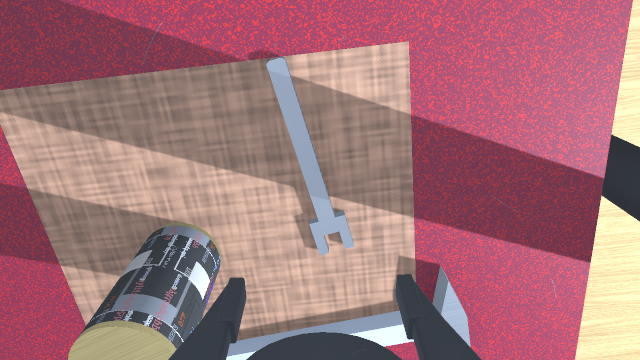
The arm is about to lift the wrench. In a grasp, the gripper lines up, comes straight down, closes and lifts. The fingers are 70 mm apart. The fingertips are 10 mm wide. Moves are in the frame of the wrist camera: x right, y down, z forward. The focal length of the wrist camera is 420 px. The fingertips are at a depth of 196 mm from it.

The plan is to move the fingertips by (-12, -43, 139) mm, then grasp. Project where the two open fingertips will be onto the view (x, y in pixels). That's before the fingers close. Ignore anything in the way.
(261, 189) and (349, 187)

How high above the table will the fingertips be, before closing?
6 mm

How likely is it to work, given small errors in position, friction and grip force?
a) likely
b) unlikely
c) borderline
c

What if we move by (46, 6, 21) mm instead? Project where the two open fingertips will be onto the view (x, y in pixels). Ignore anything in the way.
(342, 289) and (478, 286)

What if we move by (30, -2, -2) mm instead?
(310, 284) and (461, 281)

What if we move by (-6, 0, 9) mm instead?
(235, 283) and (379, 280)

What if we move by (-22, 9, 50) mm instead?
(223, 281) and (343, 278)

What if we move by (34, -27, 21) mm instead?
(318, 225) and (454, 222)

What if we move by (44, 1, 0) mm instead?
(341, 289) and (491, 286)

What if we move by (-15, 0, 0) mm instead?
(212, 288) and (363, 285)
